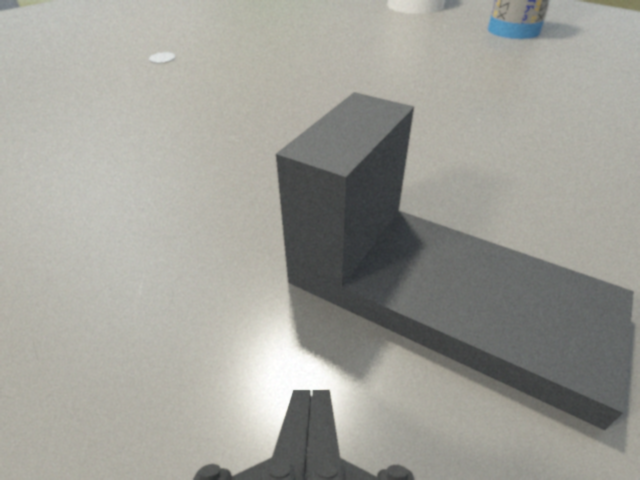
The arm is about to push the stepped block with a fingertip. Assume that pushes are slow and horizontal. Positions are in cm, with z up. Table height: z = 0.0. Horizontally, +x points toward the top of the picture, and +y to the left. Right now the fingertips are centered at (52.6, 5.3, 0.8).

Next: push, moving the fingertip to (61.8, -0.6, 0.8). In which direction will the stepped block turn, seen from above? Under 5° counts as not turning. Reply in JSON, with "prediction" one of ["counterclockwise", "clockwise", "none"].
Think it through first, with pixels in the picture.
The push goes from (311, 415) to (432, 231).
In the picture, it goes mostly up.
The center of mass is at (402, 240). Projected to the push's height, it's at (398, 263).
The push's line passes right of the center of mass.
Pushing up, right of the center of mass, turns it counterclockwise.
Answer: {"prediction": "counterclockwise"}

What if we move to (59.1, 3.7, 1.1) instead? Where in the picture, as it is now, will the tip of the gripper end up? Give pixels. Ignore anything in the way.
(349, 266)

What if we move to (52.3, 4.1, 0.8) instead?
(345, 423)
